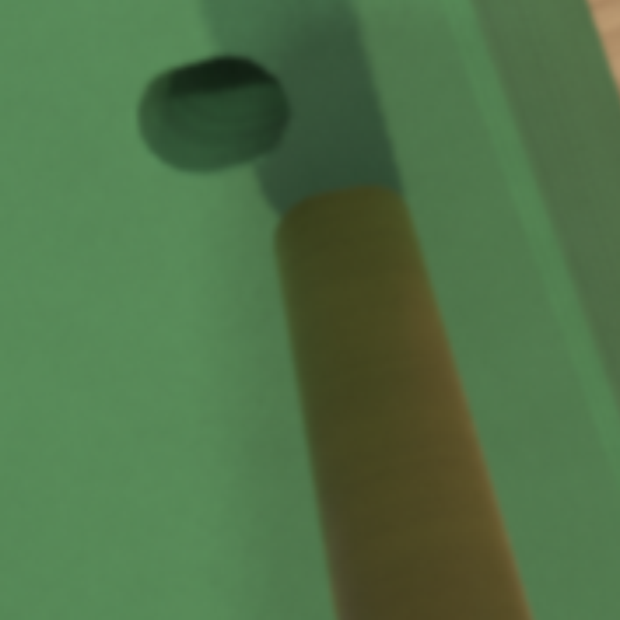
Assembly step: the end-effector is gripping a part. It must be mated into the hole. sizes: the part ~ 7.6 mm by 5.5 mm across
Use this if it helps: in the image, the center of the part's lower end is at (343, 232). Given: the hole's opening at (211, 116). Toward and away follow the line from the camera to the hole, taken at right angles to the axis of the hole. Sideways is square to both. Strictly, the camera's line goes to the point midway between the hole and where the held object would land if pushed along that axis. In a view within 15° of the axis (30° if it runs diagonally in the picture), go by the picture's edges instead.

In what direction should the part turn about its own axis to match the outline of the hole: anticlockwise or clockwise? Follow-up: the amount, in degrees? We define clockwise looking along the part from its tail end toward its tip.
17° anticlockwise

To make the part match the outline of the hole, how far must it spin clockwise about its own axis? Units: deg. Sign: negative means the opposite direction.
-17

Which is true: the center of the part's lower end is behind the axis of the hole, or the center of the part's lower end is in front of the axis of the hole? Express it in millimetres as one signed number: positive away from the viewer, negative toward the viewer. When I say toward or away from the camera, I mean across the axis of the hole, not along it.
2

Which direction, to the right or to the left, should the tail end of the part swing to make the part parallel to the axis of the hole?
Left
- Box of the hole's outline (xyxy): [135, 57, 287, 174]
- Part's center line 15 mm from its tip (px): (387, 422)
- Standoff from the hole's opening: 3 mm
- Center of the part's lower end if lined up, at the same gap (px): (197, 141)
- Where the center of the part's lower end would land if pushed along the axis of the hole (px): (352, 206)
